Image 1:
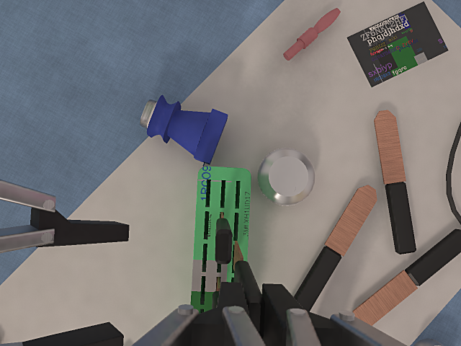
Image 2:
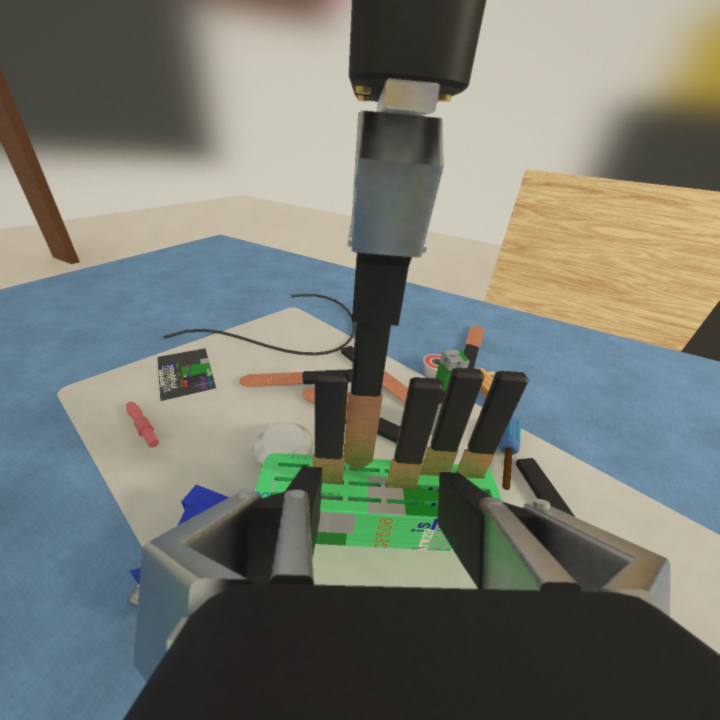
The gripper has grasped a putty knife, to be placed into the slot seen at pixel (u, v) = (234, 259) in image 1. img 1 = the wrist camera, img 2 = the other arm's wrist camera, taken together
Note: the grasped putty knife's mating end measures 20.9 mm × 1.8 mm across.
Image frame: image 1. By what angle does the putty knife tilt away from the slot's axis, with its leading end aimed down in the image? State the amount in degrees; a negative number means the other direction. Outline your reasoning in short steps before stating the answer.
Leading end at (234, 252)
50 mm back along its center line: (238, 267)
If it were straight, that would be at (238, 267)
The difference has a component of 0.0 px down in the image
At about 1.58 px/mm, that's 0.0 / 1.58 = 0.0 mm
Its rear end leans asin(0.0 / 50) = 0° that way
Final answer: 0
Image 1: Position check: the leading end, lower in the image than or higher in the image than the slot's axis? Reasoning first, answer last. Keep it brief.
Leading end at (234, 252), slot at (234, 259)
Gap along the axis ≈ 2.5 mm
Pushed straight in, it lands at (234, 251)
Its miss has a component of 7.3 px up in the image
Scale that way ≈ 1.26 px/mm
Offset = 7.3 / 1.26 = 5.8 mm
Final answer: Higher
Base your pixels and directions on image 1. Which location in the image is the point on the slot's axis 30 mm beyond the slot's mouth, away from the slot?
(236, 268)
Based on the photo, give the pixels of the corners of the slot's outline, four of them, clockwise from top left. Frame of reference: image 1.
(233, 244), (237, 245), (235, 273), (231, 273)
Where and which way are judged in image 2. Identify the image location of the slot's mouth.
(364, 469)
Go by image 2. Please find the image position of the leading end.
(357, 467)
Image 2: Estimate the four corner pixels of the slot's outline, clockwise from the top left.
(349, 466), (380, 468), (380, 472), (349, 470)
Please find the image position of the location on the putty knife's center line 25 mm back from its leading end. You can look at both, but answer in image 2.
(359, 443)
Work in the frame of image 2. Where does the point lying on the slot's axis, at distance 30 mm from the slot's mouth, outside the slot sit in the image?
(368, 441)
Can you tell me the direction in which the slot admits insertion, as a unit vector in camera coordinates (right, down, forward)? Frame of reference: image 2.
[-0.08, 0.82, 0.57]
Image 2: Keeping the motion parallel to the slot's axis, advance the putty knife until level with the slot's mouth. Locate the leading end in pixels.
(356, 469)
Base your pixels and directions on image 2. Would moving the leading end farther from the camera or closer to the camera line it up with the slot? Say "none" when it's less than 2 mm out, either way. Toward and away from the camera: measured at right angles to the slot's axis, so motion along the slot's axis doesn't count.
none
